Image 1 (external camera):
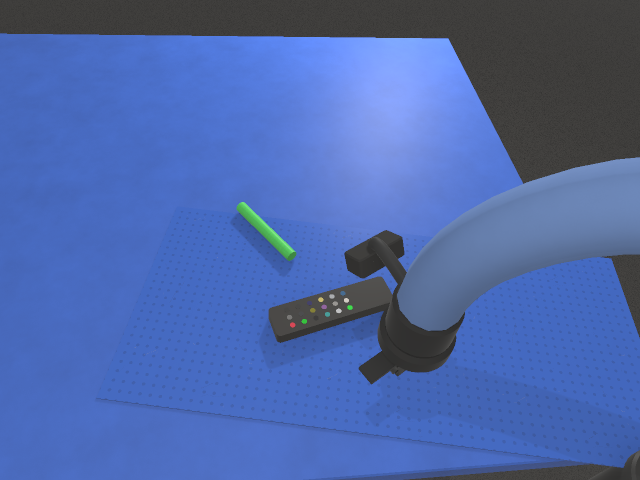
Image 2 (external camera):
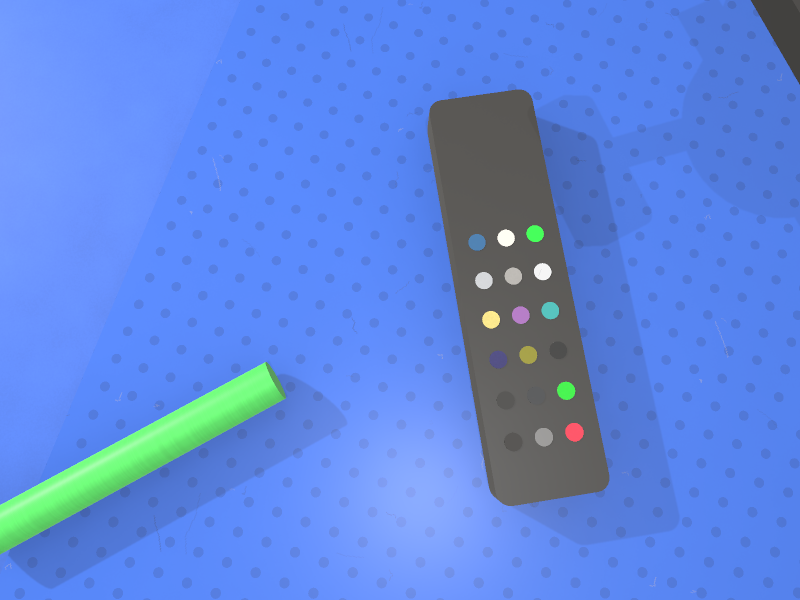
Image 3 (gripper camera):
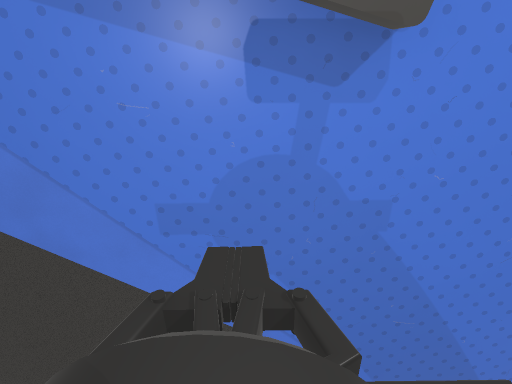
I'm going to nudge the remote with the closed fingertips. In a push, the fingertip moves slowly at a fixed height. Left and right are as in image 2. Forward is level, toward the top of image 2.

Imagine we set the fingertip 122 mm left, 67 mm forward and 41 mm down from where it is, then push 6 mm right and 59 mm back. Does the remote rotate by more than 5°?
No.
